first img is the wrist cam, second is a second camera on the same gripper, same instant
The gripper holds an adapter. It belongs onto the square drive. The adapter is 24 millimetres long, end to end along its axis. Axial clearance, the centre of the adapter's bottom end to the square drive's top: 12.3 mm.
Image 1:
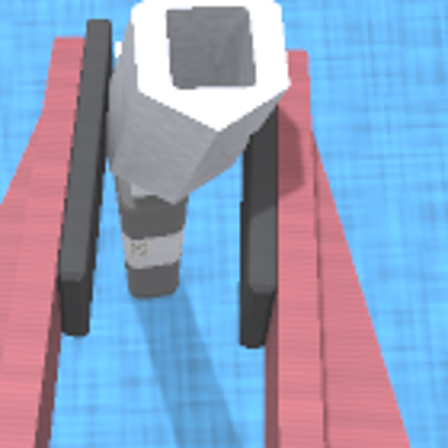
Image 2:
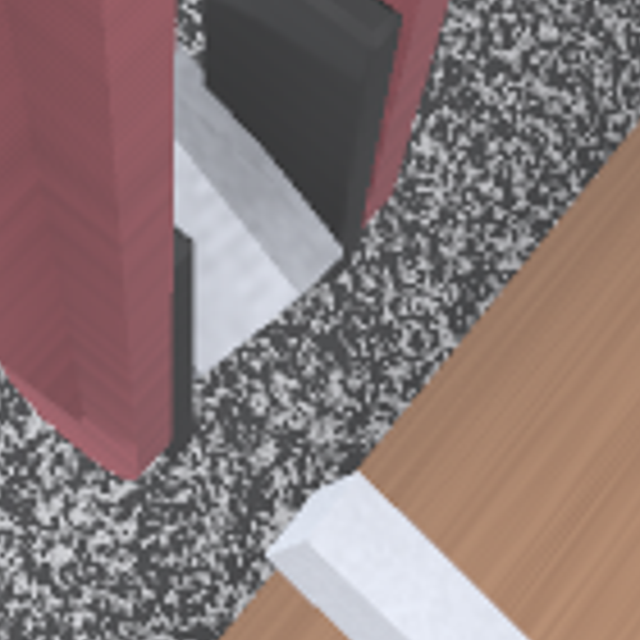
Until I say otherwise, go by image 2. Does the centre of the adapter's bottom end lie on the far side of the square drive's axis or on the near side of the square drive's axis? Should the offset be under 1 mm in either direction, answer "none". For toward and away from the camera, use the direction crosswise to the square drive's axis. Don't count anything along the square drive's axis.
near side
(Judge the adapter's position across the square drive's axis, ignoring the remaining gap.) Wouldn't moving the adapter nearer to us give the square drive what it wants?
No
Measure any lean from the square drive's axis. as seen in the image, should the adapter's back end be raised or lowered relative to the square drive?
it should be lowered.
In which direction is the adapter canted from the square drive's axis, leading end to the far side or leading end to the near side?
near side
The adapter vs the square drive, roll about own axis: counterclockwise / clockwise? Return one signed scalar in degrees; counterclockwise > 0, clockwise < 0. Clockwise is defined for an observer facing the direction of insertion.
-4
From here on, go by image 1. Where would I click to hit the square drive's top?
[148, 66]
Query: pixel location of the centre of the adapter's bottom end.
[167, 136]
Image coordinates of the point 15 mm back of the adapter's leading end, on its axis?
[192, 84]
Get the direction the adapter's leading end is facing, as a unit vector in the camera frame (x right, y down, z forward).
[-0.12, 0.29, 0.95]
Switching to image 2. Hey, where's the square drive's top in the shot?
[311, 514]
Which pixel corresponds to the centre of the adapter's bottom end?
[253, 329]
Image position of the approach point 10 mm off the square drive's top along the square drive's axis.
[201, 407]
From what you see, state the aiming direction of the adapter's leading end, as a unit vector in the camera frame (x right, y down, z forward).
[0.63, 0.77, 0.13]
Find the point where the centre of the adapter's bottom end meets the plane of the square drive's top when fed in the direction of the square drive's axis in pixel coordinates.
[400, 475]
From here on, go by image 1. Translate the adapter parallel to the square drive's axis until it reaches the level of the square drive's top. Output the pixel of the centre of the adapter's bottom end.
[165, 167]
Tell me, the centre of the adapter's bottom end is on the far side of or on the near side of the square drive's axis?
near side
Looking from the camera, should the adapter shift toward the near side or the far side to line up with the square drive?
Far side
